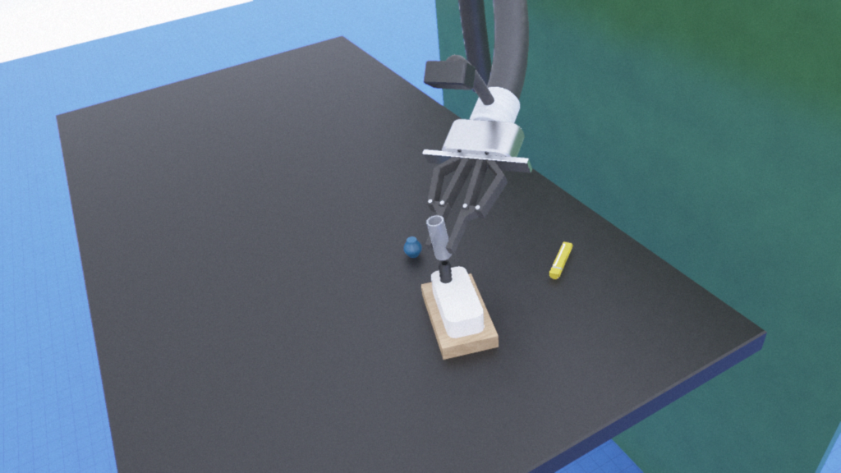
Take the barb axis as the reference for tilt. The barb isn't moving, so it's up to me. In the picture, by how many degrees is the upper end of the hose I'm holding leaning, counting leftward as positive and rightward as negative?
7°
